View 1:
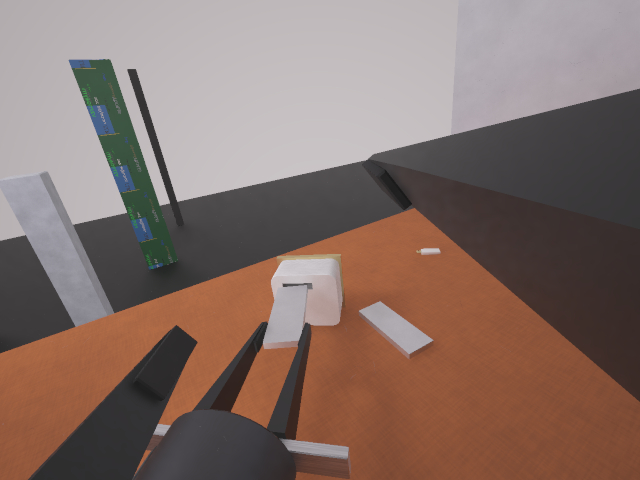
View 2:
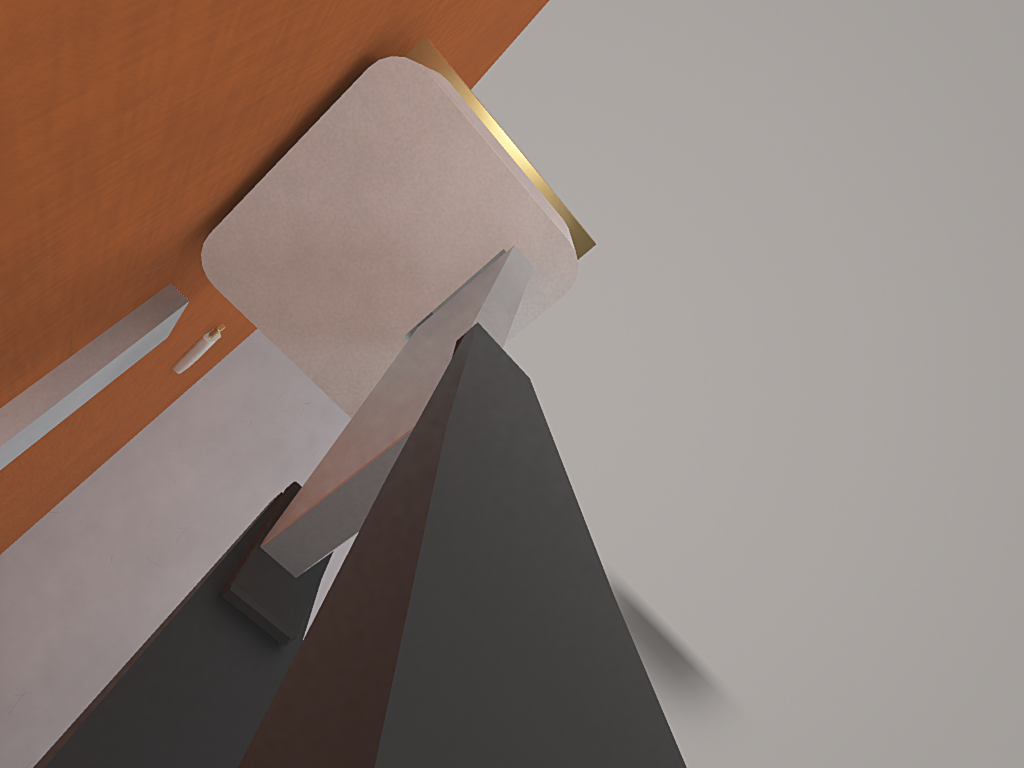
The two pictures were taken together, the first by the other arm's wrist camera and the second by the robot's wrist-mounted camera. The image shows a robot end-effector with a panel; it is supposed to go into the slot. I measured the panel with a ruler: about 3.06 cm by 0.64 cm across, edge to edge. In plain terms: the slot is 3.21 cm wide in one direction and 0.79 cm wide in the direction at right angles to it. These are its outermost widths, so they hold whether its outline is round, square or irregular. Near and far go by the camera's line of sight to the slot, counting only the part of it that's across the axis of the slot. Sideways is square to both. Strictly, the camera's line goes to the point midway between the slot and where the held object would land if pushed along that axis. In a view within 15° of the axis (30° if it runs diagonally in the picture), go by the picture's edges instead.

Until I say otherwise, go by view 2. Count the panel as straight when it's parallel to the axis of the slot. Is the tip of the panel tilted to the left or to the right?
The tip is tilted to the right.

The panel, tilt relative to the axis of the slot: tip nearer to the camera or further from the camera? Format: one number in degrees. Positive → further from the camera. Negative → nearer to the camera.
-6

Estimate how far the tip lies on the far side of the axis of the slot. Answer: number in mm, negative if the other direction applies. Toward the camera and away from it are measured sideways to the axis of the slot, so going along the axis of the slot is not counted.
-3.7

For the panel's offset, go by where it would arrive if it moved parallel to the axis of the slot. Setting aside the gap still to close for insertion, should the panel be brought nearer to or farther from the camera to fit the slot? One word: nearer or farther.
farther
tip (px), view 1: x=293, y=288
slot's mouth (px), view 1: x=297, y=286
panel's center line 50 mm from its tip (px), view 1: x=287, y=320
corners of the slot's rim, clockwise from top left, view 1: x=282, y=283, x=312, y=283, x=312, y=289, x=283, y=290
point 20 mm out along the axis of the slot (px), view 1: x=293, y=297
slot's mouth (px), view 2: x=463, y=306
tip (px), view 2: x=473, y=298
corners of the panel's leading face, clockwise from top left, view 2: x=417, y=327, x=514, y=244, x=533, y=266, x=436, y=347
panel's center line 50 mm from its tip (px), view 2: x=416, y=397
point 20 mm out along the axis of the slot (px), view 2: x=453, y=331
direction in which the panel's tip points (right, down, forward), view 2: [0.13, -0.43, 0.89]
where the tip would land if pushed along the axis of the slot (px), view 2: x=475, y=294
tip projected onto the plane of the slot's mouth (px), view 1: x=293, y=286

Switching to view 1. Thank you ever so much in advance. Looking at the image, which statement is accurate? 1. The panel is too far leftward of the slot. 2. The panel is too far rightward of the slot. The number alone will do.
1

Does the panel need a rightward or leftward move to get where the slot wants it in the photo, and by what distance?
Rightward, 3.5 mm
